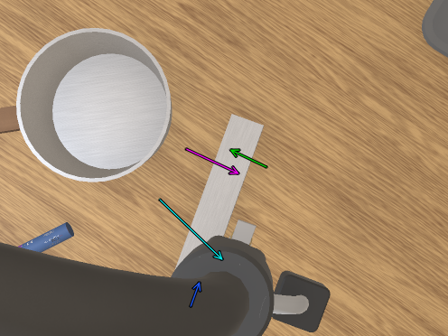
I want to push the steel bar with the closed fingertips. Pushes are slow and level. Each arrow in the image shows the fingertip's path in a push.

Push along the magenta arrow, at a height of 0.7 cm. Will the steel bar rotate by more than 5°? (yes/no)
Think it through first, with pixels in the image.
The push goes from (186, 149) to (237, 173).
In the image, it goes mostly right.
The center of mass is at (218, 201).
The push's line passes above the center of mass.
Pushing right, above the center of mass, turns it clockwise.
Answer: yes
